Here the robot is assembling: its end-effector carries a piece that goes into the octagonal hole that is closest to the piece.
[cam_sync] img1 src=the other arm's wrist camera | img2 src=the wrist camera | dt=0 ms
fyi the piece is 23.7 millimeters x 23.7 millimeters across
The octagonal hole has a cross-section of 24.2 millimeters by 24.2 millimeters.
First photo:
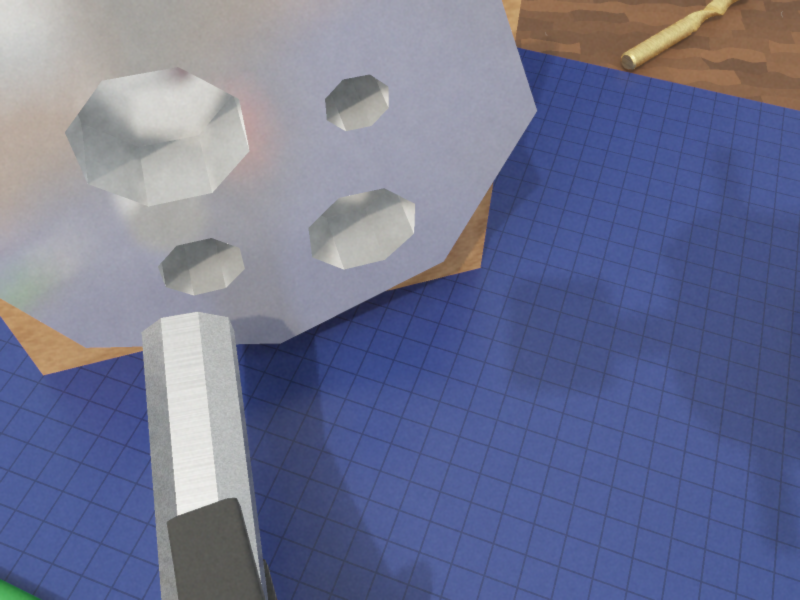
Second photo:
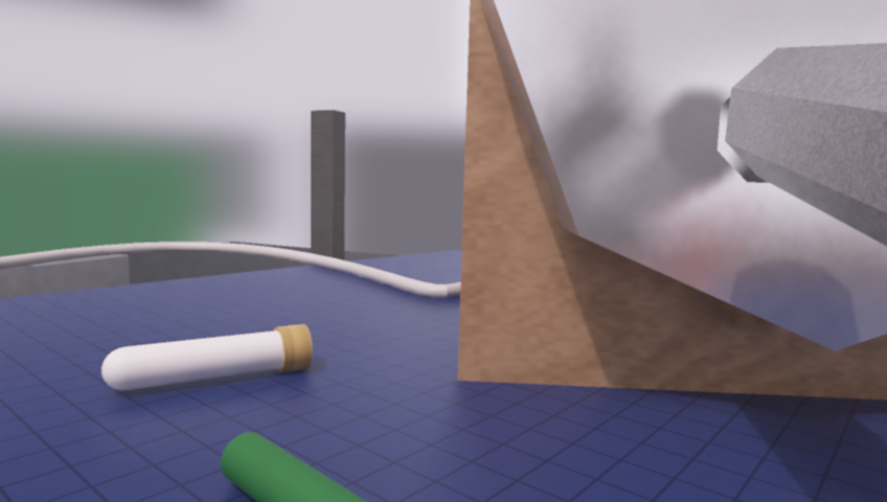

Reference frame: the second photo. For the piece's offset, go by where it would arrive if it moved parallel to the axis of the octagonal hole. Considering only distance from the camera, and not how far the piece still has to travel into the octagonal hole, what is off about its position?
It is too close to the camera

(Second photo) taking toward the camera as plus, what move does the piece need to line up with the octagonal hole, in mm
-6.8 mm

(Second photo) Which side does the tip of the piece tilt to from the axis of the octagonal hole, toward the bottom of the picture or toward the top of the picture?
up

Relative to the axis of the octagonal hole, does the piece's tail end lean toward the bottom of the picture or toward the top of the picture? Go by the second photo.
down

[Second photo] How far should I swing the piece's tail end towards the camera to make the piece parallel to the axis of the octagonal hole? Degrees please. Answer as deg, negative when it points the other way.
-8

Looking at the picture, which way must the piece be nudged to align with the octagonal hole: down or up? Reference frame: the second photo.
Down

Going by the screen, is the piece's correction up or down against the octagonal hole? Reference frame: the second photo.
The correction is down on the screen.

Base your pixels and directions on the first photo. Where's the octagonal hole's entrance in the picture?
(202, 267)

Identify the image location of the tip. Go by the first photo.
(189, 331)

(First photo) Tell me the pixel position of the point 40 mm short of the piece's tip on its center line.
(203, 470)

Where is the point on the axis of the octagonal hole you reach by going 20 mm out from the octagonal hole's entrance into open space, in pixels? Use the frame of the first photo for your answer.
(213, 320)

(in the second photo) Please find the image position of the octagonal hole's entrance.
(774, 128)

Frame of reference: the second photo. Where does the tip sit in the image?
(795, 114)

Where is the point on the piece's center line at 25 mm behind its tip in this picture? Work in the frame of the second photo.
(865, 129)

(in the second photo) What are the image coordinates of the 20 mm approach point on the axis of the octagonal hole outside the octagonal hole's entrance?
(827, 118)

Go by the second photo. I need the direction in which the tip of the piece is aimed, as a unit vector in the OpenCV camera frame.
[0.16, -0.31, 0.94]

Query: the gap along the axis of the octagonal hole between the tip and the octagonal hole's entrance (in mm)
22.1 mm

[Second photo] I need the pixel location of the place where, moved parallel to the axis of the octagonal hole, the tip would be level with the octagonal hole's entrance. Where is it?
(742, 125)

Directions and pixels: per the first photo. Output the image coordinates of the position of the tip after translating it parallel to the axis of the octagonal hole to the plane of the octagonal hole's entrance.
(178, 272)
